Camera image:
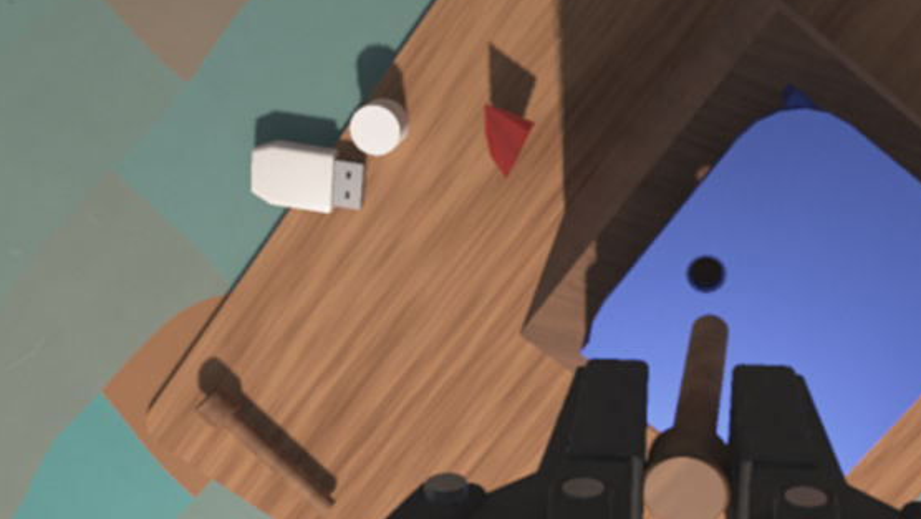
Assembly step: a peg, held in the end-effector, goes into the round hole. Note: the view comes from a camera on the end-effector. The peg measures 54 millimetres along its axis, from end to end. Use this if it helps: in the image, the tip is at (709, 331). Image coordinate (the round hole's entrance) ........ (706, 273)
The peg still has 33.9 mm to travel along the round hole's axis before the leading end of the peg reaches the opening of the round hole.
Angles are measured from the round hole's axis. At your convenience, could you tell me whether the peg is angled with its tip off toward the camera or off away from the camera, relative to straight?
Toward

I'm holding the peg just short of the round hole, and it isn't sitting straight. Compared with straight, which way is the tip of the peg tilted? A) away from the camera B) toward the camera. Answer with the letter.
B

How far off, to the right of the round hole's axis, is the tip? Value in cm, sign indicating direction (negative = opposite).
0.00
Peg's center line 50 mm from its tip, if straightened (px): (717, 458)
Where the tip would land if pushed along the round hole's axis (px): (706, 274)
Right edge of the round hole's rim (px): (723, 272)
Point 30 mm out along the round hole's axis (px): (709, 324)

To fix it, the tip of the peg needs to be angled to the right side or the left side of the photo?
It needs to be angled to the left side.

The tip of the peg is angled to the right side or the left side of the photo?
It is angled to the right side.
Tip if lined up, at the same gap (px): (710, 331)
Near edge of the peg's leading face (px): (708, 314)
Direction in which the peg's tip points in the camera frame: [0.11, -0.41, 0.91]
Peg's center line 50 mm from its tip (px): (686, 479)
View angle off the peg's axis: 24.3 degrees
